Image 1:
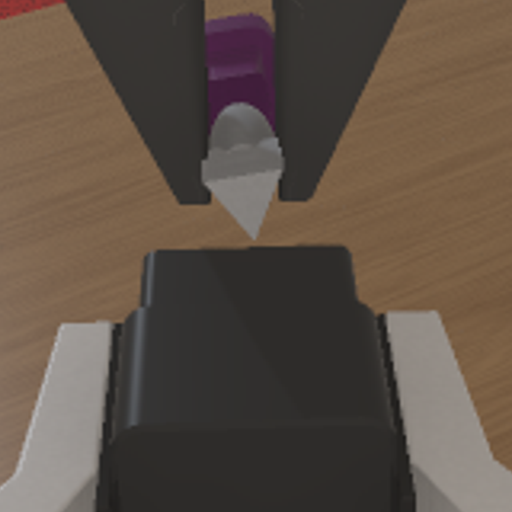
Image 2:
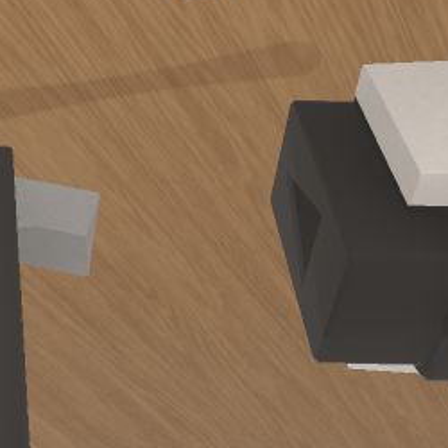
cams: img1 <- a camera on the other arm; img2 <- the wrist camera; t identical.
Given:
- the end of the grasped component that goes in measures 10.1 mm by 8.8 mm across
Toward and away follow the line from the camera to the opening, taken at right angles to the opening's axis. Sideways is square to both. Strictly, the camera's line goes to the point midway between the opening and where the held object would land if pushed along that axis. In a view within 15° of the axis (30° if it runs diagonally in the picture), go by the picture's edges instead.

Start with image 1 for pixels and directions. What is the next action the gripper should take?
Swing the grasped component's rear end 12 degrees closer to the camera, pivoting on its tip. Turn it 8 degrees counterclockwise, as seen from its rear end. Move the grasped component 2.5 mm farther from the camera. Then guide it straight in.
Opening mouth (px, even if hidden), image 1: (249, 341)
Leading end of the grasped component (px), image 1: (246, 197)
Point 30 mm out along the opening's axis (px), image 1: (245, 204)
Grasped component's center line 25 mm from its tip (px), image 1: (242, 144)
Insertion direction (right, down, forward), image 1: [0.02, 0.54, -0.84]
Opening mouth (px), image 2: (302, 223)
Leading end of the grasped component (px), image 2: (91, 234)
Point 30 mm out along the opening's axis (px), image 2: (71, 218)
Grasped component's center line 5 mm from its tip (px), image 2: (53, 227)
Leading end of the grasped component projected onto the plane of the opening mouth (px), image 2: (308, 239)
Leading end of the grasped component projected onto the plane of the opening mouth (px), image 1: (251, 321)
